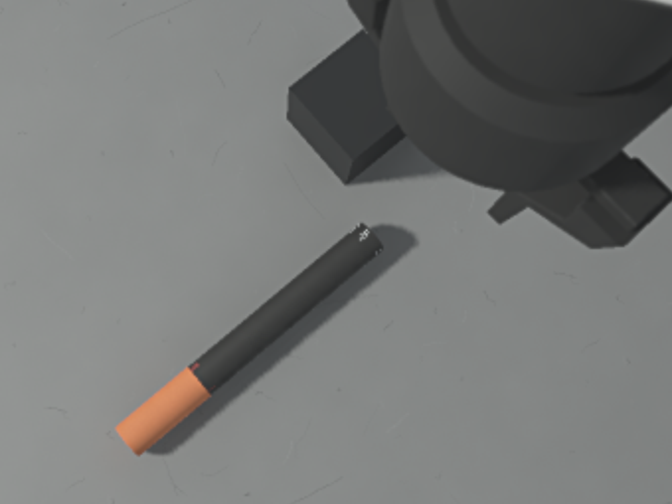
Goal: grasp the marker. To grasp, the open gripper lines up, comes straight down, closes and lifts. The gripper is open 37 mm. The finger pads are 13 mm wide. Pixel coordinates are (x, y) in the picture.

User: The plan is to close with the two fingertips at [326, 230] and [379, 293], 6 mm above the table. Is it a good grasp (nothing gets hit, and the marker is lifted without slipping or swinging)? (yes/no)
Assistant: yes
